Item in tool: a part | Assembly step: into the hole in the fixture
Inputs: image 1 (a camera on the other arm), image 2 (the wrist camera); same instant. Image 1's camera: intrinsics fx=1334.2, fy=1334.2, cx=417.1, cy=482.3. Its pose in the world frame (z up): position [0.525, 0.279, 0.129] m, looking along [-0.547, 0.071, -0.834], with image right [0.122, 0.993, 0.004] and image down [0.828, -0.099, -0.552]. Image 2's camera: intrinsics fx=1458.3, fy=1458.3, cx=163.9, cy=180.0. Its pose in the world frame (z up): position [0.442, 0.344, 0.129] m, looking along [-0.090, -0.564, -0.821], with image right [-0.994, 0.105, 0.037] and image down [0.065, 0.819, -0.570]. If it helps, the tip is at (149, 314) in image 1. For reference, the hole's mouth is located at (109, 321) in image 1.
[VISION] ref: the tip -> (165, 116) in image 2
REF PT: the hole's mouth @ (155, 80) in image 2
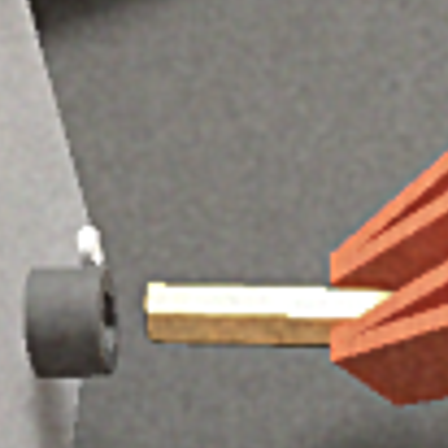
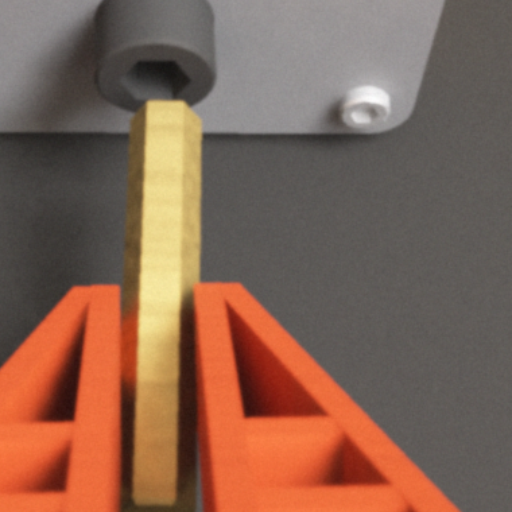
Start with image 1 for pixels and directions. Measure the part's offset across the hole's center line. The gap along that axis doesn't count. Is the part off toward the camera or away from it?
away
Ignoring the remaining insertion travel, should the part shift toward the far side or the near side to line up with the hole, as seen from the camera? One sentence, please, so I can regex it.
It should shift toward the near side.
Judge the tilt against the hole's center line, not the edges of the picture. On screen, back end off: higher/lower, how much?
Lower, 3°
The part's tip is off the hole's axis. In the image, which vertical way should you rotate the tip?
Down
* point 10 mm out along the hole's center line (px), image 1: (203, 319)
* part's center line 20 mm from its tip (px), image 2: (160, 305)
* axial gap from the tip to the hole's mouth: 4.1 mm
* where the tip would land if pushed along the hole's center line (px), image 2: (164, 81)
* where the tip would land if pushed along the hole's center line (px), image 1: (110, 316)
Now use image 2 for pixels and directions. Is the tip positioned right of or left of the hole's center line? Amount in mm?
0.9 mm right
